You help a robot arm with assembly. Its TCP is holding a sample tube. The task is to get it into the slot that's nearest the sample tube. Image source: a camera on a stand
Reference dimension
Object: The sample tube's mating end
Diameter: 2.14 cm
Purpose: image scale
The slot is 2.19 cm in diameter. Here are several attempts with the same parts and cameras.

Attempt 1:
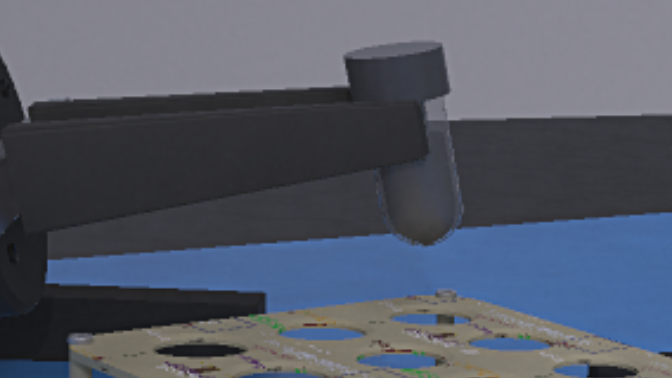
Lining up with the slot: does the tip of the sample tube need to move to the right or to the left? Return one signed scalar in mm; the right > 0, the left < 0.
1.0

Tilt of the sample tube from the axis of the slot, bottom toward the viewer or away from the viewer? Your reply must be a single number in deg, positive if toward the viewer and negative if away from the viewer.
-2.5

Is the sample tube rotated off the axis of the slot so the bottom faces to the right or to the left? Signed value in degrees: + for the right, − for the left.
10.7

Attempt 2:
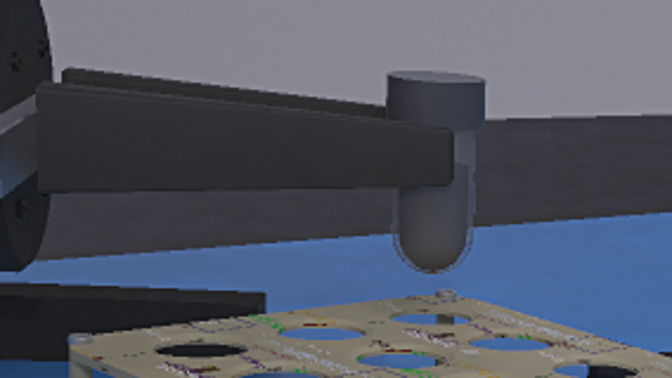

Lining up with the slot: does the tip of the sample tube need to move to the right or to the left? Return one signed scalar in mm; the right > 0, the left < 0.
0.0

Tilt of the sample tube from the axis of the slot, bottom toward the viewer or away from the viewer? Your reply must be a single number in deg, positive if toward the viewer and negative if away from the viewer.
0.0

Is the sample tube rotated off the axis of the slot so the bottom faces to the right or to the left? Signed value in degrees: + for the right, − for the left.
0.0
